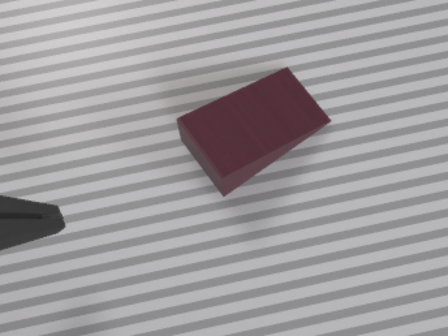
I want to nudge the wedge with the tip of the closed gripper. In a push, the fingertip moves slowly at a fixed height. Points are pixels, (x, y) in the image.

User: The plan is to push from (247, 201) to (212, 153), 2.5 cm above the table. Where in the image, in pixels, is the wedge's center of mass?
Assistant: (240, 134)

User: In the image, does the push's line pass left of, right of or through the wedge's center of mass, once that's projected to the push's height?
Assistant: Left of it

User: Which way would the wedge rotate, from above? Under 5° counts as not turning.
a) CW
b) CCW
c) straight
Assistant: a
